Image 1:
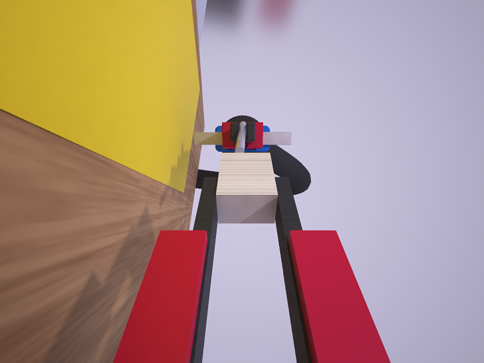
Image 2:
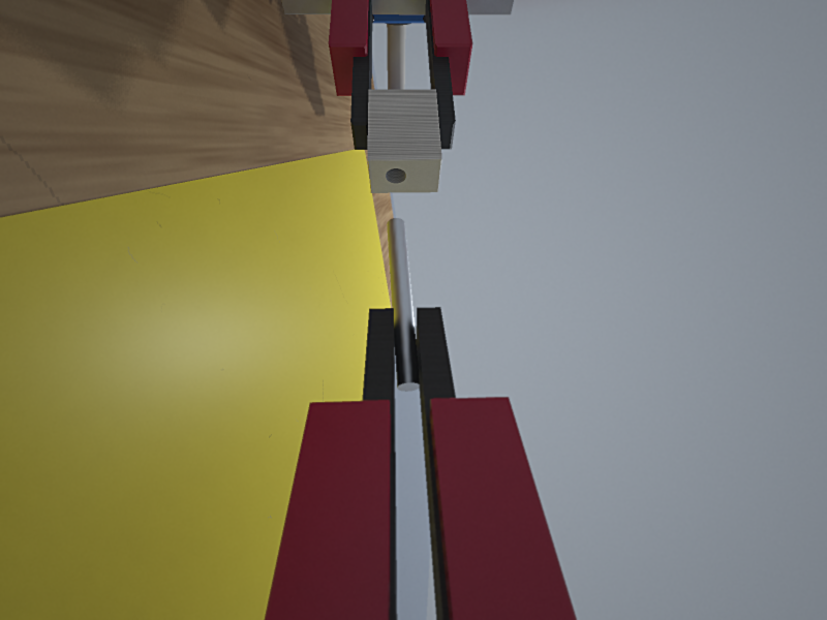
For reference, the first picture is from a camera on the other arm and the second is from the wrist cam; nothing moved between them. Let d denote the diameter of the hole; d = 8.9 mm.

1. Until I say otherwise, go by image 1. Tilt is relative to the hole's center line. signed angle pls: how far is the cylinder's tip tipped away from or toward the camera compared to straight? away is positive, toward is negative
-6°
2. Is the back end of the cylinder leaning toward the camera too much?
No
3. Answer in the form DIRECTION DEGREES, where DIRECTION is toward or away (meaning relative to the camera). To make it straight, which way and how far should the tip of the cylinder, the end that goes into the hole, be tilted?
away 6
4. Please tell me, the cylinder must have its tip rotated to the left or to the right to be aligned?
To the right.
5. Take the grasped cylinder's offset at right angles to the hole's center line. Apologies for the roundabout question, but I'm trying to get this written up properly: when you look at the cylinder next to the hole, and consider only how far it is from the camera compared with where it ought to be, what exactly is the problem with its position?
It's too far from the camera
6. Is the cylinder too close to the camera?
No.
